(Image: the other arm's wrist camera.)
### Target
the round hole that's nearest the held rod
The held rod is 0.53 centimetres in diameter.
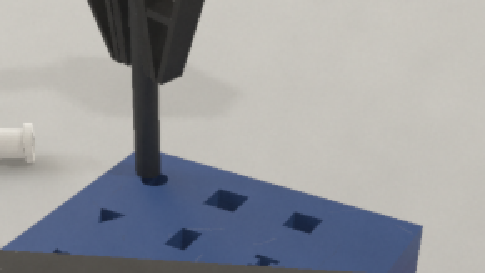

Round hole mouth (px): (154, 179)
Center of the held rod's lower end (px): (148, 172)
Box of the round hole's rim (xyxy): [140, 172, 168, 186]
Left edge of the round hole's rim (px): (140, 179)
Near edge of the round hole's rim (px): (154, 186)
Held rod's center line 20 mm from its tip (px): (145, 83)
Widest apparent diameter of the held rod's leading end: 25 px
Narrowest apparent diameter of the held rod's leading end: 12 px
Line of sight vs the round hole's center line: 61°
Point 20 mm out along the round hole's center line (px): (152, 89)
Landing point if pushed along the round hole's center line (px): (148, 173)
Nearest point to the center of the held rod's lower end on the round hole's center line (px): (154, 178)
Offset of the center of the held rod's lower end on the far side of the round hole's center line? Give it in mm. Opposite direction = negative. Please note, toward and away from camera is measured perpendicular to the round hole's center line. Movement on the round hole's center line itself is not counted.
2.9
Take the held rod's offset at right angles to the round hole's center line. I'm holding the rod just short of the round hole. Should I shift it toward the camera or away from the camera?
I should shift it toward the camera.
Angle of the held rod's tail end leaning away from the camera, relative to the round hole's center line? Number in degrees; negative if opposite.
-1
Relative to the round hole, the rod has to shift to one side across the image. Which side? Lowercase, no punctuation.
right
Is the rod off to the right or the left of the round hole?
It's off to the left.
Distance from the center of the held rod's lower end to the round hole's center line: 3.2 mm
